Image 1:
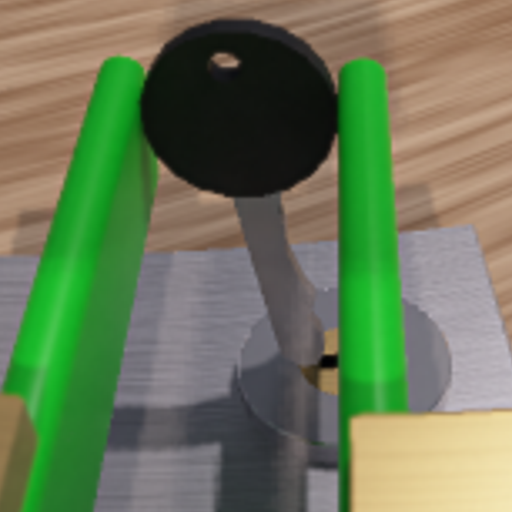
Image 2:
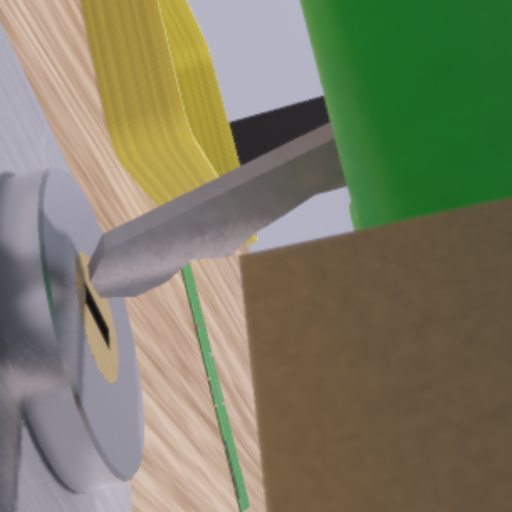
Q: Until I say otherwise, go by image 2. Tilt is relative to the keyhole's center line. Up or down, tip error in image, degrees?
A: Down 11°

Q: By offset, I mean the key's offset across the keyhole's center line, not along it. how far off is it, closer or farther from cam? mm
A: closer, 3.7 mm

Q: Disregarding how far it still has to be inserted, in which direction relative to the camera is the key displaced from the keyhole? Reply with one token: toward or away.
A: toward

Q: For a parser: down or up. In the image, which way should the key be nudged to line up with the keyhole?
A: down

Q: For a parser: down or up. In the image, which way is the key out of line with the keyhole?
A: up
